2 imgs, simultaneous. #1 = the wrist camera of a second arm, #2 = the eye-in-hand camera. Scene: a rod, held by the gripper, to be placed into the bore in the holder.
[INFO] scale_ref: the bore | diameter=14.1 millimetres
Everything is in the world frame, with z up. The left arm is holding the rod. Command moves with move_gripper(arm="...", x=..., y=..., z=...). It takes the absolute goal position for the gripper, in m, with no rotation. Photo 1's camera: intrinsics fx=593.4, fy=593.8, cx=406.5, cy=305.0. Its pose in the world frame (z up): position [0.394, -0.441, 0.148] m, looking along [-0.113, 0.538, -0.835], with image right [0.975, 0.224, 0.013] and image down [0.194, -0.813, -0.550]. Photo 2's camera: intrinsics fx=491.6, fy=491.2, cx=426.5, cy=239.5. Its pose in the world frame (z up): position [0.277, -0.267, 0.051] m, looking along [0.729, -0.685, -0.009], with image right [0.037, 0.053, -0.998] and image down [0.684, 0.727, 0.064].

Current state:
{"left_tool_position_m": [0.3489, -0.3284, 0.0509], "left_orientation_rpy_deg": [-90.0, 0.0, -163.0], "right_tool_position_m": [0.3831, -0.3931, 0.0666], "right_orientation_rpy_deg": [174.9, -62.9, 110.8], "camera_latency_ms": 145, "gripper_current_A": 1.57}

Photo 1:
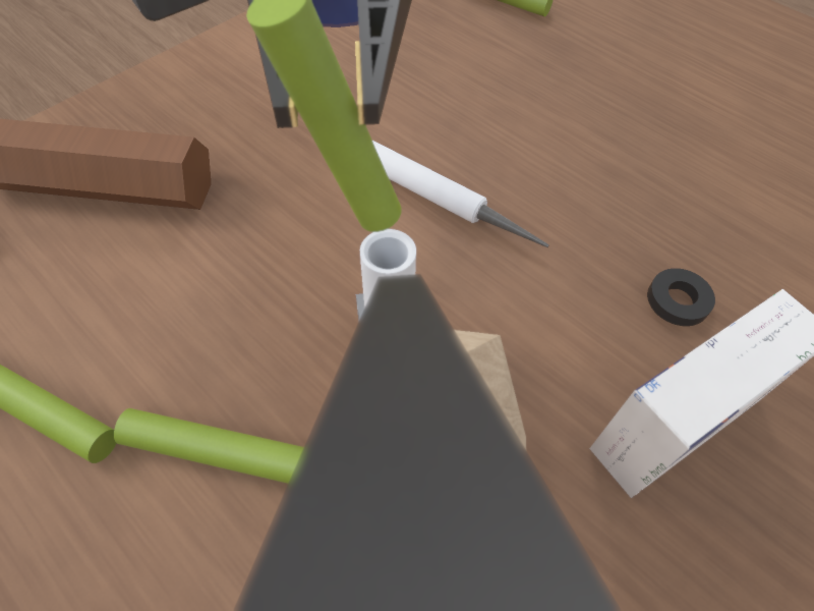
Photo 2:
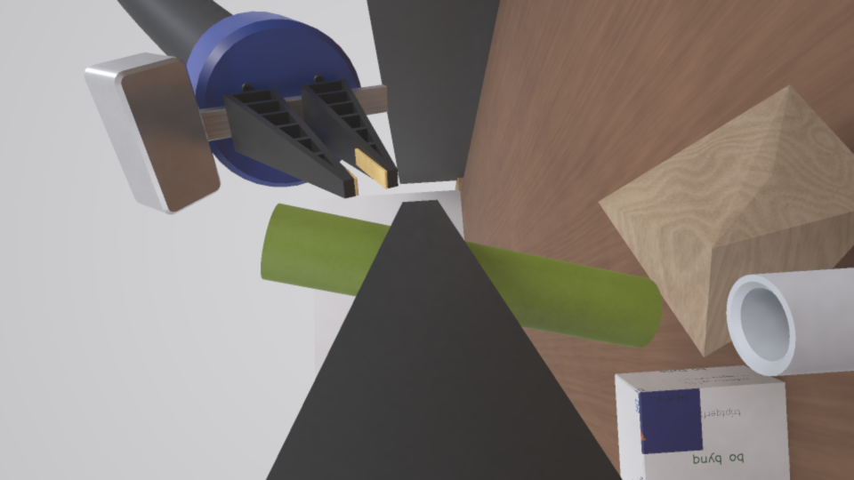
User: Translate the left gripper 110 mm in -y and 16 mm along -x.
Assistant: move_gripper(arm="left", x=0.3329, y=-0.4384, z=0.0509)
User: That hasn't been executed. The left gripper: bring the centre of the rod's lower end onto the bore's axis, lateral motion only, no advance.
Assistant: move_gripper(arm="left", x=0.3503, y=-0.3249, z=0.0509)
